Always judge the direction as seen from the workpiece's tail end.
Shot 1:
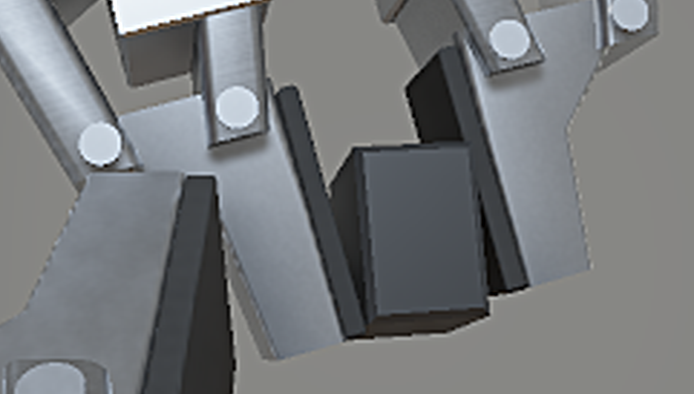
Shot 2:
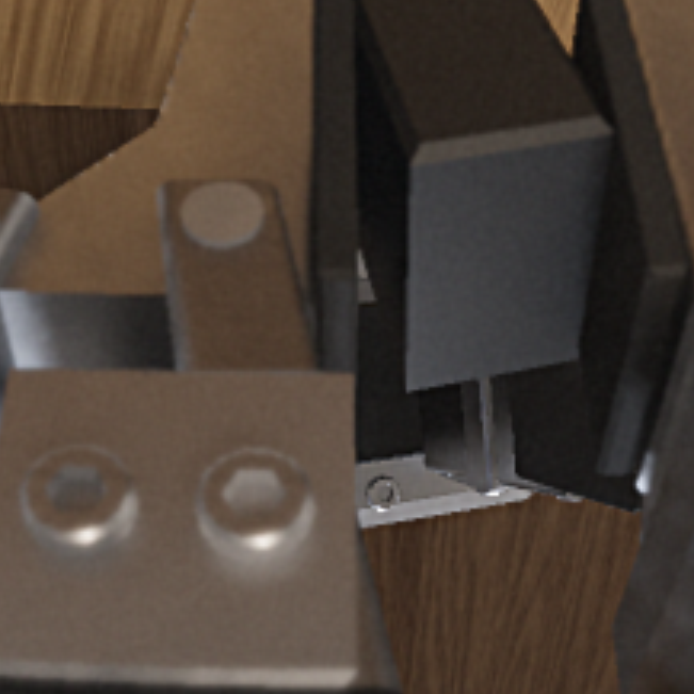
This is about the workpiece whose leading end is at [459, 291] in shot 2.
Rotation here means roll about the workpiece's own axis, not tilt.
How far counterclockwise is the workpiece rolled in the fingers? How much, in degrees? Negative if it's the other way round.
11.7
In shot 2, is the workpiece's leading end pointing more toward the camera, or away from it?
away
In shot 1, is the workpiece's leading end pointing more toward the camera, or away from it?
toward
